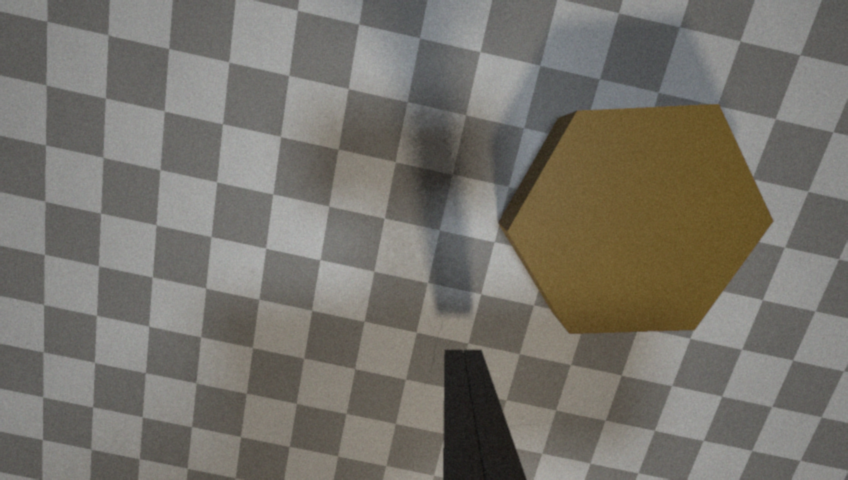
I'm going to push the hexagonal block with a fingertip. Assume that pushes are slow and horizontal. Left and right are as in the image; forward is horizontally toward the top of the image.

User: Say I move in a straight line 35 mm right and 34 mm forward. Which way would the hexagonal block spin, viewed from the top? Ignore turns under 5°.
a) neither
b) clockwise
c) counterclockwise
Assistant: a

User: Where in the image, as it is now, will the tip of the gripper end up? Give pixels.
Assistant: (578, 266)
